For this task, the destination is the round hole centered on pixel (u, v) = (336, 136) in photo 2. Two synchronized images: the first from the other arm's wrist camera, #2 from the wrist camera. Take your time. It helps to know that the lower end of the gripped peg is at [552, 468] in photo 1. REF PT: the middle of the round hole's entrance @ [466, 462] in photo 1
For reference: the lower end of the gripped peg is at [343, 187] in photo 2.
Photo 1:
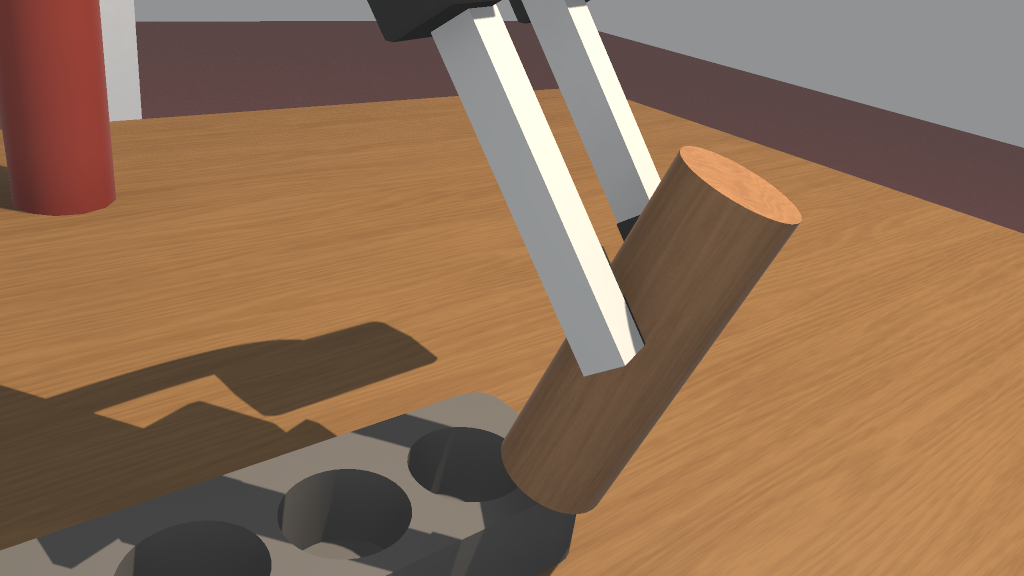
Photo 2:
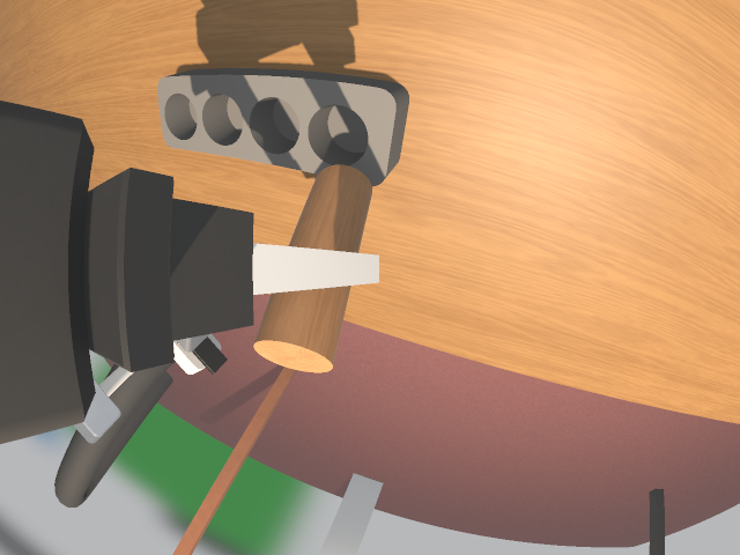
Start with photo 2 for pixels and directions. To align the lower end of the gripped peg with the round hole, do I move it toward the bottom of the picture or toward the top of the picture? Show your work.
Leading end at [343, 187], round hole at [336, 136]
Gap along the axis ≈ 10.1 mm
Pushed straight in, it lands at [350, 180]
Its miss has a component of 43.4 px toward the bottom of the picture
Scale that way ≈ 1.69 px/mm
Offset = 43.4 / 1.69 = 25.7 mm
Answer: up
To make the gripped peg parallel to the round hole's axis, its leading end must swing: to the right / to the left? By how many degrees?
right, 9°
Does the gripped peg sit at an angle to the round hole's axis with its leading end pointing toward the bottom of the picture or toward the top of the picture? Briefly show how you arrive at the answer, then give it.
Leading end at [343, 187]
50 mm back along its center line: [320, 261]
If it were straight, that would be at [298, 234]
The difference has a component of 27.4 px toward the bottom of the picture
At about 1.92 px/mm, that's 27.4 / 1.92 = 14.3 mm
Its back end leans asin(14.3 / 50) = 17° that way, so its leading end points toward the top of the picture
Answer: up
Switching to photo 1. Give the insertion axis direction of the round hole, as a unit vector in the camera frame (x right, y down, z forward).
[-0.12, 0.90, 0.42]
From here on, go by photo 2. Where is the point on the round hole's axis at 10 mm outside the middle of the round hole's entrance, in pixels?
[329, 141]
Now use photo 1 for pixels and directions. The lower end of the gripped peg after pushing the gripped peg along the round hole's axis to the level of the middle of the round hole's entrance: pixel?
[547, 497]
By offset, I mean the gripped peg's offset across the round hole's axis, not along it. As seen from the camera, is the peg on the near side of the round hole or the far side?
near
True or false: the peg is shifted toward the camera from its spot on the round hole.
True
